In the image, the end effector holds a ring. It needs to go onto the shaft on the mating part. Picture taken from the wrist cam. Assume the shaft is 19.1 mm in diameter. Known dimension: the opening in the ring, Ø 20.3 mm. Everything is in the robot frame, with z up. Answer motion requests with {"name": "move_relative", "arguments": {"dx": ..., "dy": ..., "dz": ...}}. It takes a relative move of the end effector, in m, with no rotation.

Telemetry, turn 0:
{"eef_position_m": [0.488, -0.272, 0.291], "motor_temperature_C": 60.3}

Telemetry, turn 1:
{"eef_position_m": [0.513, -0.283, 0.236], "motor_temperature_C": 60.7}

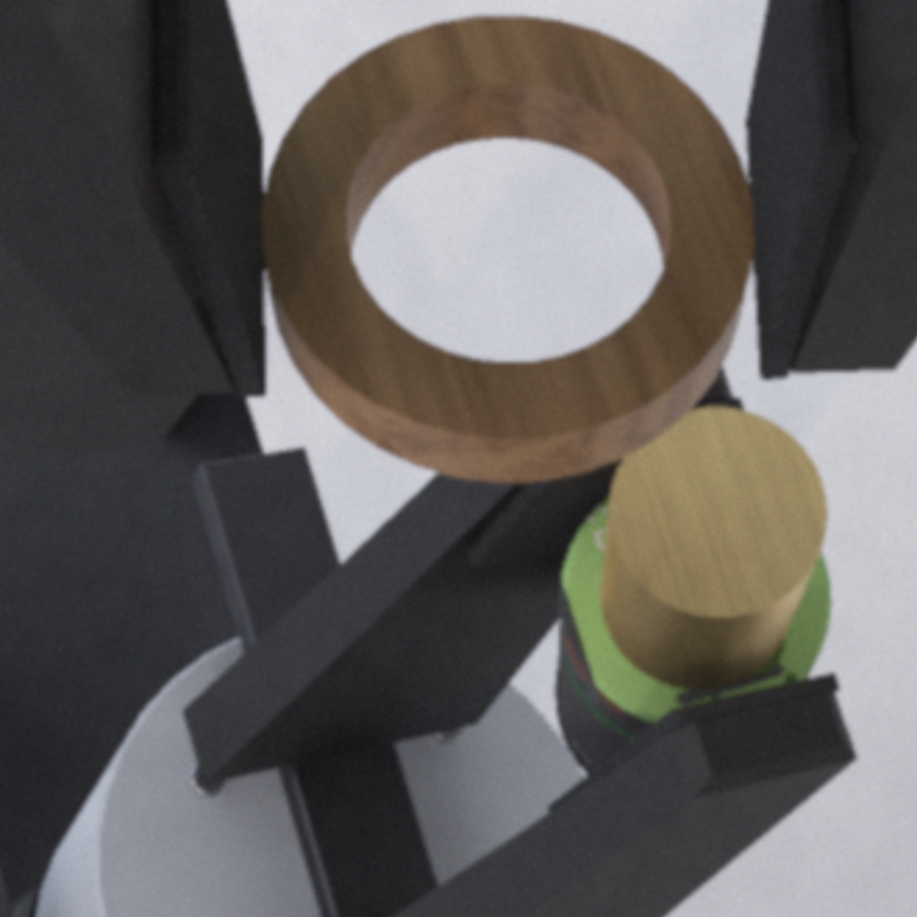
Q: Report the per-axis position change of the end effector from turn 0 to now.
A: [0.025, -0.011, -0.055]
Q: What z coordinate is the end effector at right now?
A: 0.236 m
